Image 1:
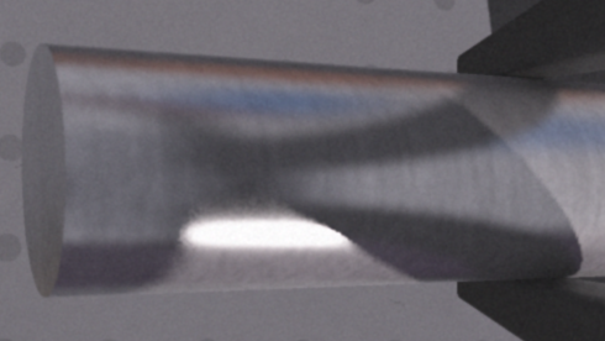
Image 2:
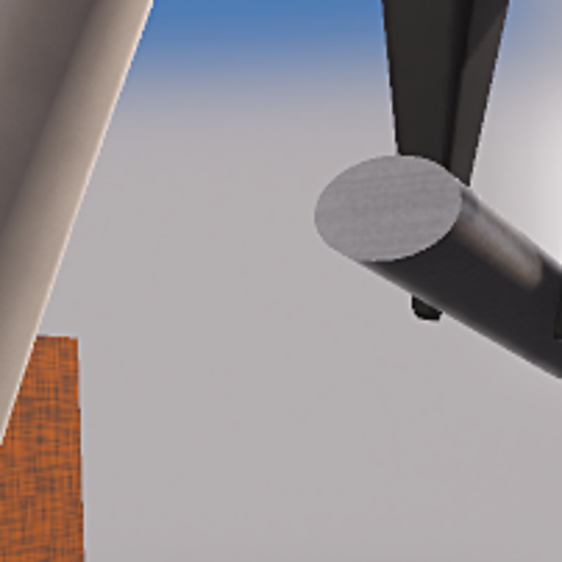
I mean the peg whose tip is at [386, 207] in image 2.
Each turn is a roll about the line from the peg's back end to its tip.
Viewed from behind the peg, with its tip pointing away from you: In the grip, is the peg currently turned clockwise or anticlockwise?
Clockwise
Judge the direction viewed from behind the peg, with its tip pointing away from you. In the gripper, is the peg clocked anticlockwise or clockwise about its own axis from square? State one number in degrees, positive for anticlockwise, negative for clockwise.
-12
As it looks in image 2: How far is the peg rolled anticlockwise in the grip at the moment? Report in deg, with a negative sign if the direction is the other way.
12
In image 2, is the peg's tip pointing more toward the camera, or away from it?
Toward
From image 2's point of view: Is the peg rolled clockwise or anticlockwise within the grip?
Anticlockwise
